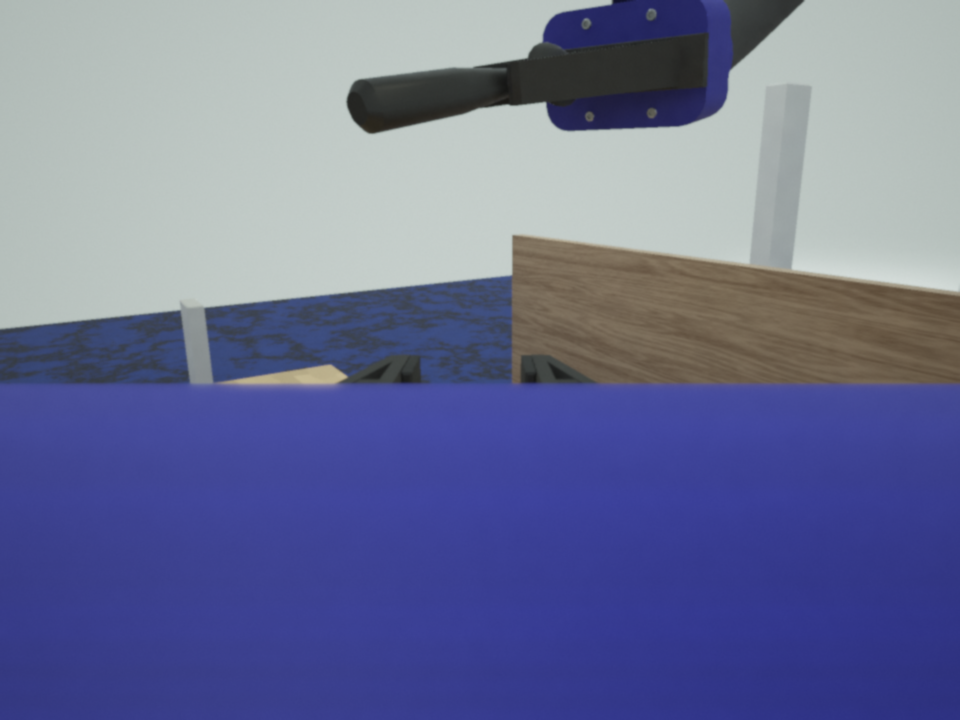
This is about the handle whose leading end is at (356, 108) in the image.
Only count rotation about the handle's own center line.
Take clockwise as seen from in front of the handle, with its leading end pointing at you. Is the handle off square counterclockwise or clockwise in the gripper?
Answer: Counterclockwise

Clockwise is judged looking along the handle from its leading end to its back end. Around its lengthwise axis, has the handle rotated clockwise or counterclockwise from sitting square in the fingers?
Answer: Counterclockwise

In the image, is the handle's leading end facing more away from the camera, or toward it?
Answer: Toward
